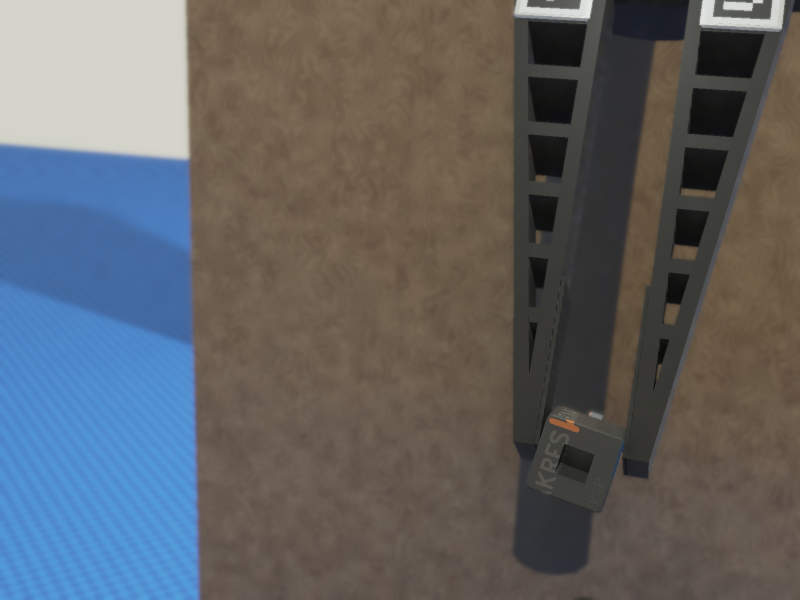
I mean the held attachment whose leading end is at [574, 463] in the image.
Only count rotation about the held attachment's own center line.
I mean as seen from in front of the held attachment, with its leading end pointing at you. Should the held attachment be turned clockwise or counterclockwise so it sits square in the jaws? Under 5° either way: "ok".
Counterclockwise
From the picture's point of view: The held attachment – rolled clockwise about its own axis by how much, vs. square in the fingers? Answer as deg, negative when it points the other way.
11
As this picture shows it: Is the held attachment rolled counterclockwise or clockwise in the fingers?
Clockwise
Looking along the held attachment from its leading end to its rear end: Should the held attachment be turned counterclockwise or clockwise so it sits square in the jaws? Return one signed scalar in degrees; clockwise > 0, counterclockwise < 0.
-11
